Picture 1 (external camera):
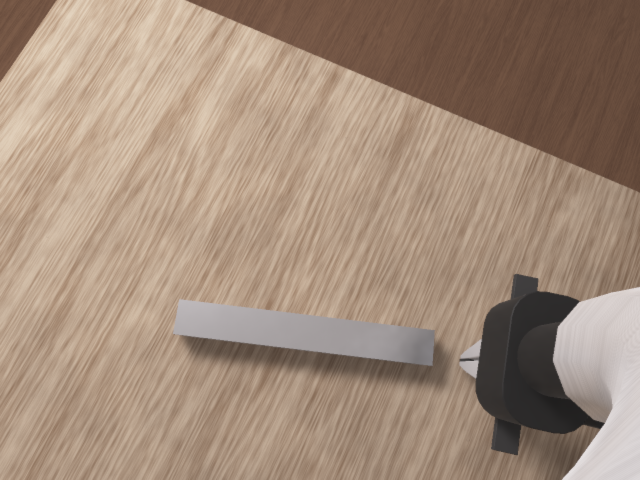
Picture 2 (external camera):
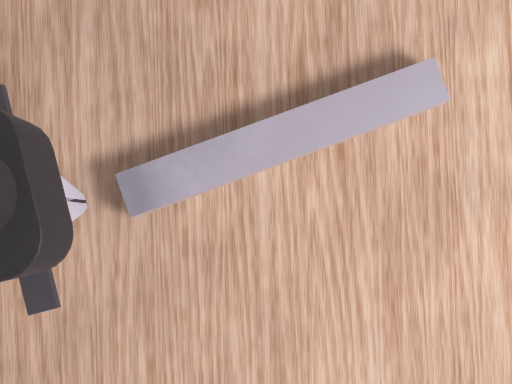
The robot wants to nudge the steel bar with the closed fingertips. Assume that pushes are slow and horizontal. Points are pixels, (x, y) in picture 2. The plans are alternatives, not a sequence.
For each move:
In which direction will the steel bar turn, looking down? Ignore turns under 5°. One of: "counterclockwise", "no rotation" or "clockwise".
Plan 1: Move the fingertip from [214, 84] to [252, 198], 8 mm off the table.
counterclockwise
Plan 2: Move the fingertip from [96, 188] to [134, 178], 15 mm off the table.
no rotation
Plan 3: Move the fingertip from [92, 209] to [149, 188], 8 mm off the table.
no rotation
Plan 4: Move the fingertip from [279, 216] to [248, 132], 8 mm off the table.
clockwise
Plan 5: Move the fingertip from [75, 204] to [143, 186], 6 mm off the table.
no rotation
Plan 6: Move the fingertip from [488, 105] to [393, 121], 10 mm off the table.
no rotation
